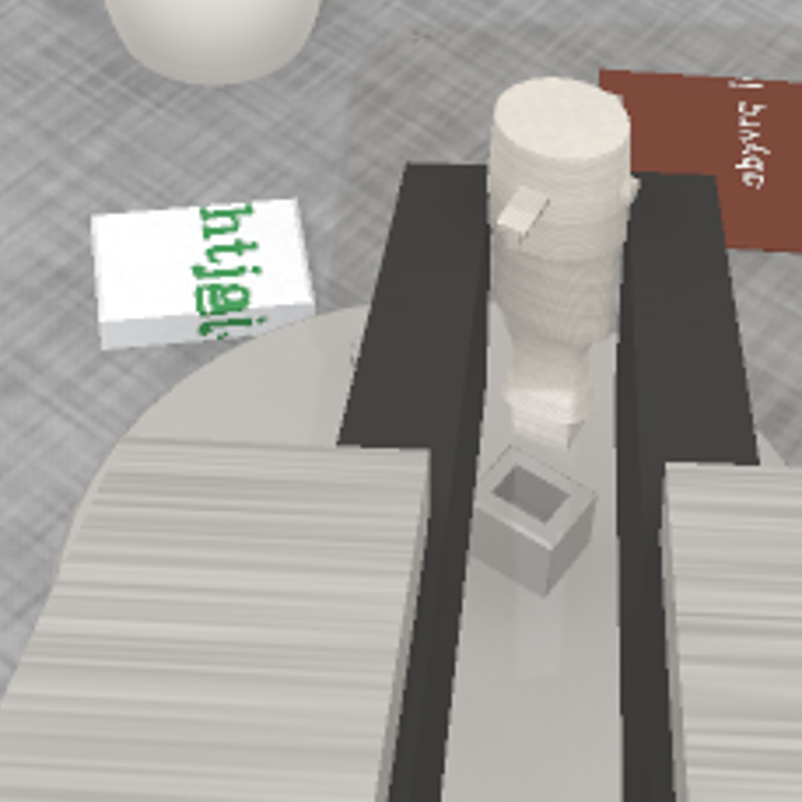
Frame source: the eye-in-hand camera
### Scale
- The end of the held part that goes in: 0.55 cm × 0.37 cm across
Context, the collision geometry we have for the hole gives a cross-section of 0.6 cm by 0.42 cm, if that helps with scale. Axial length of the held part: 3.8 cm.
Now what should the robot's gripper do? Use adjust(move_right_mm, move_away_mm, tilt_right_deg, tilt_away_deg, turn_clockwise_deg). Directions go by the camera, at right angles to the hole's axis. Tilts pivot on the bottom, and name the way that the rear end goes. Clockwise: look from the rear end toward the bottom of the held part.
adjust(-0.8, -3.3, 3, 0, 8)
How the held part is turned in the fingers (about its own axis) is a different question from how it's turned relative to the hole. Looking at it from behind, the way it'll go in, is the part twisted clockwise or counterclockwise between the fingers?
clockwise
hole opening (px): [530, 493]
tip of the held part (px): [548, 428]
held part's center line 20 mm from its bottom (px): [554, 278]
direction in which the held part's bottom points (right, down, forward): [0.00, 0.66, 0.75]
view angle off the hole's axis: 37°
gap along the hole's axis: 6 mm
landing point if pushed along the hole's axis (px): [543, 466]
